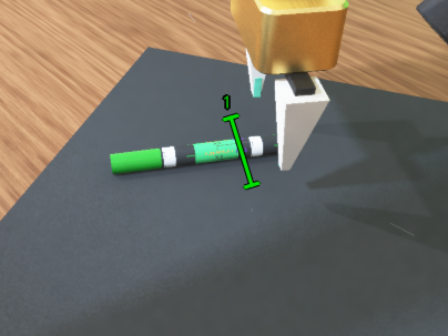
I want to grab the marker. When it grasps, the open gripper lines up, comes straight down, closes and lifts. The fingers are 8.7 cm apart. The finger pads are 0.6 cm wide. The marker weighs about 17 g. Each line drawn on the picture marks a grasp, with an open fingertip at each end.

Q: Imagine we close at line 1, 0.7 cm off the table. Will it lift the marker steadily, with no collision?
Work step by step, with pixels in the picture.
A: Open fingertips: (230, 117) and (251, 185)
Way in: clear.
The fingers overlap it by 0.9 cm from their tips.
Width at the pads: 1.5 cm
Once gripped, the pads press on it head-on.
Weight: about 17 g
Center of mass: (196, 153), 3.7 cm horizontally from the middle of where it's gripped
The pads can hold that.
Answer: Yes
